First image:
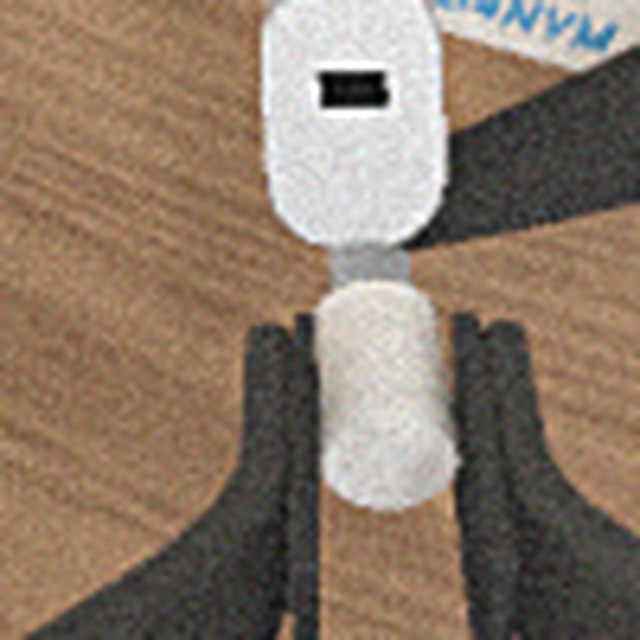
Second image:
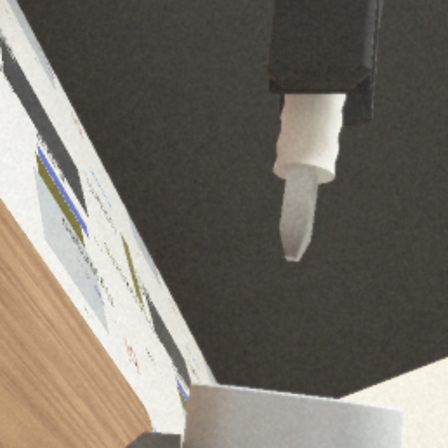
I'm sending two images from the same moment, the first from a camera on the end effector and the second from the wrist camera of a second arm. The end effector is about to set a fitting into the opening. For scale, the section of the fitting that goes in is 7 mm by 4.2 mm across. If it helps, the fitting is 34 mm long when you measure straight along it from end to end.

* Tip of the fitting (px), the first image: (366, 248)
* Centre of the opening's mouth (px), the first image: (353, 89)
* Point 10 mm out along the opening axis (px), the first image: (355, 132)
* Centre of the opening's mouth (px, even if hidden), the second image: (319, 399)
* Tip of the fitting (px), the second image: (291, 259)
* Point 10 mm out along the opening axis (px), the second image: (326, 335)
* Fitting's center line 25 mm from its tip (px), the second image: (312, 108)
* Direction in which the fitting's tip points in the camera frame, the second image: [-0.15, 0.98, -0.10]
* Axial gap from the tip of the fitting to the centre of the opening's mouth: 21.6 mm
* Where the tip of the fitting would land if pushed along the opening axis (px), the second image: (276, 393)
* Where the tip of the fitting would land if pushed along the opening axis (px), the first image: (360, 144)
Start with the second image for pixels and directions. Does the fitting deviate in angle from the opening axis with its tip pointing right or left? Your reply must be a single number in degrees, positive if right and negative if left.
-1.3
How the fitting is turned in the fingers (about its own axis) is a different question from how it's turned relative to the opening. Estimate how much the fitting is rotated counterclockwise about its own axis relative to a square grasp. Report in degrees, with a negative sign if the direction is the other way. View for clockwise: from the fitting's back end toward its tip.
-0.1
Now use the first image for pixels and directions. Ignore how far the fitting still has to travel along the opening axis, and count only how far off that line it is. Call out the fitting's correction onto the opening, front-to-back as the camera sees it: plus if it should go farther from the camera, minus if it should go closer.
-6.7 mm
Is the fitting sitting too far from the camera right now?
Yes
